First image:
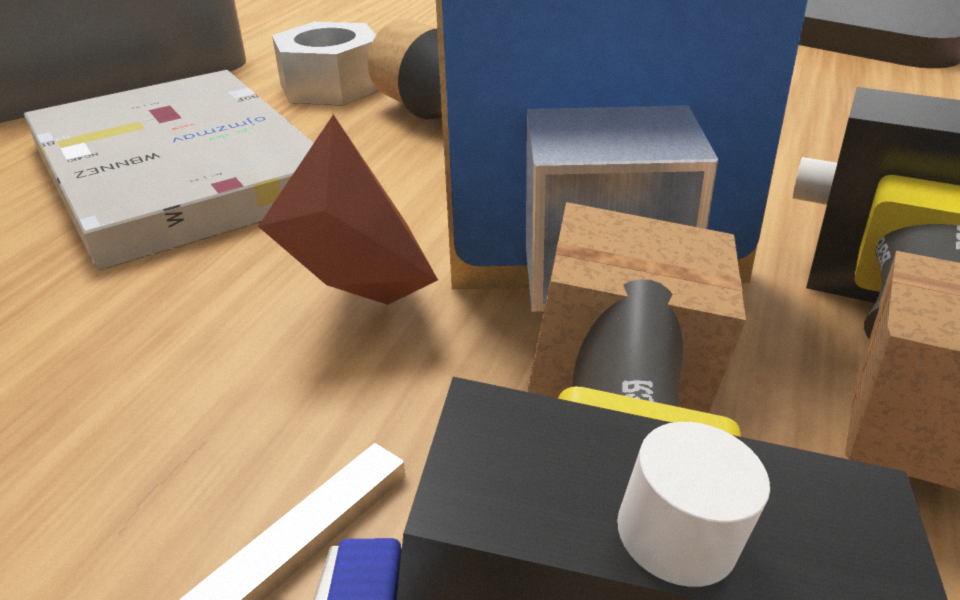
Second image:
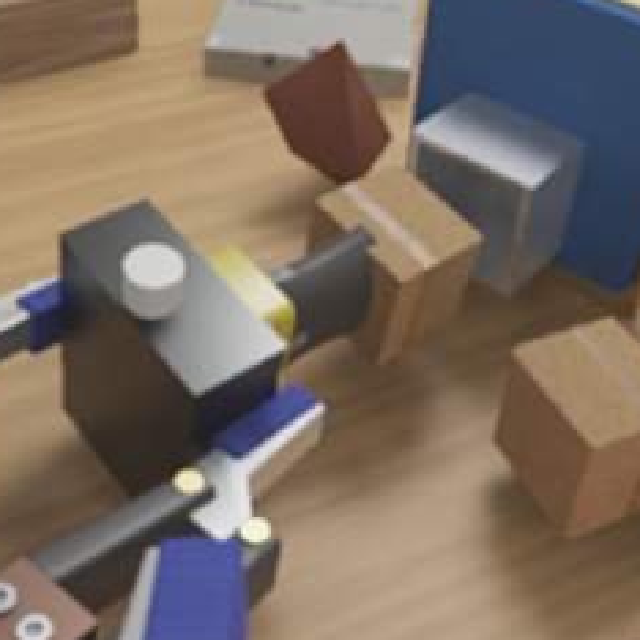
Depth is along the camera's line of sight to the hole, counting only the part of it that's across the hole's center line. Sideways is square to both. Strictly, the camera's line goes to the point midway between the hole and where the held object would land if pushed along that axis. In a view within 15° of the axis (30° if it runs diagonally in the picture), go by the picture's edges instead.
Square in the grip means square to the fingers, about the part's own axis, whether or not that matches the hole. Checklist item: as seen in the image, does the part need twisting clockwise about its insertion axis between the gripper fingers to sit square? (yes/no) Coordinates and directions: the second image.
No

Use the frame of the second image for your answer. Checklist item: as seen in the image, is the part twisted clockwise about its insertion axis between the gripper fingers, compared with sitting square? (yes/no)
Yes

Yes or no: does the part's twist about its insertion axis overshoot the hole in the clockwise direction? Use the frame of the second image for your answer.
Yes

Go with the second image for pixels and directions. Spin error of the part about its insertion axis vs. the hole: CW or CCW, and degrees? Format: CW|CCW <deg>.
CW 8

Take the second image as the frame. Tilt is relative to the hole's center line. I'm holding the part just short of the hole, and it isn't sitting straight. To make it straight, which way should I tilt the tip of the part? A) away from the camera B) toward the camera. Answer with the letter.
A

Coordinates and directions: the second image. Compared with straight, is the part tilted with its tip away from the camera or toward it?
It's tilted with its tip toward the camera.

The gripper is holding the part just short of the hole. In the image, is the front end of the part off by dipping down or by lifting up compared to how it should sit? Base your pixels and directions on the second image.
down

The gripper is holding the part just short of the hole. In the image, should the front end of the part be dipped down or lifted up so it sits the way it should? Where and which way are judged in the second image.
up
